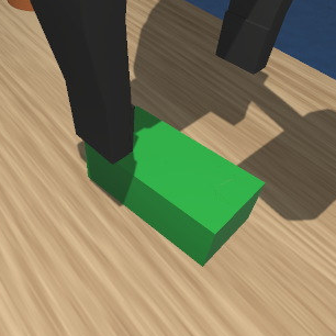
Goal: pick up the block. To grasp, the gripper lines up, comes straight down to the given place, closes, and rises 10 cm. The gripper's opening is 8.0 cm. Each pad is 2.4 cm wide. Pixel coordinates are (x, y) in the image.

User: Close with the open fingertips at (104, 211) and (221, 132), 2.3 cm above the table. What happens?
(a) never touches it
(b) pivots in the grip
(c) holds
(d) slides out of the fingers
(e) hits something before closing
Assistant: c
